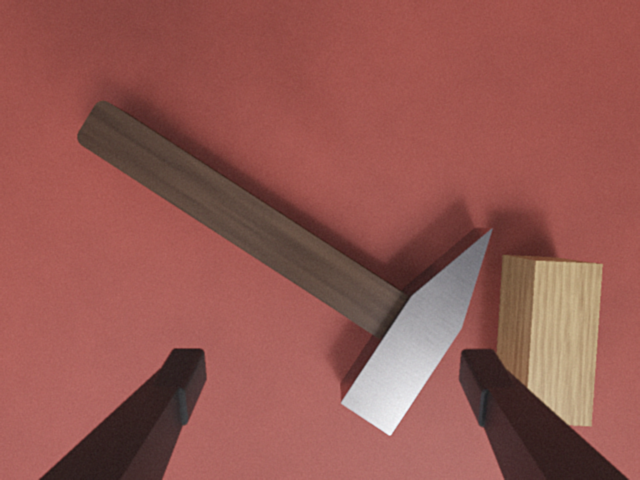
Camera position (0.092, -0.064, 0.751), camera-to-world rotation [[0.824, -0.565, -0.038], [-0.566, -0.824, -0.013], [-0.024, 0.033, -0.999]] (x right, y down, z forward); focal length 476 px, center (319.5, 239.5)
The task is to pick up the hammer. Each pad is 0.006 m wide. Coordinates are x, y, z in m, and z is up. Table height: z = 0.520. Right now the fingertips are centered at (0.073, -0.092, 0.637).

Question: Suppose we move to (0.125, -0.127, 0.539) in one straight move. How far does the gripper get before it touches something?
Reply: About 0.094 m

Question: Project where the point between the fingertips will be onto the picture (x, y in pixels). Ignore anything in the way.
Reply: (473, 300)

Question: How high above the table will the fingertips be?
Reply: 0.019 m

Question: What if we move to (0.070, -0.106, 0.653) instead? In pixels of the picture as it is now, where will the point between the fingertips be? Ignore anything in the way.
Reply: (356, 452)

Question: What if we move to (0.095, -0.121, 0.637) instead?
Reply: (478, 415)

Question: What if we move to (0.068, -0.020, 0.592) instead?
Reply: (198, 155)

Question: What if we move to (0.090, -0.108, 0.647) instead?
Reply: (435, 396)
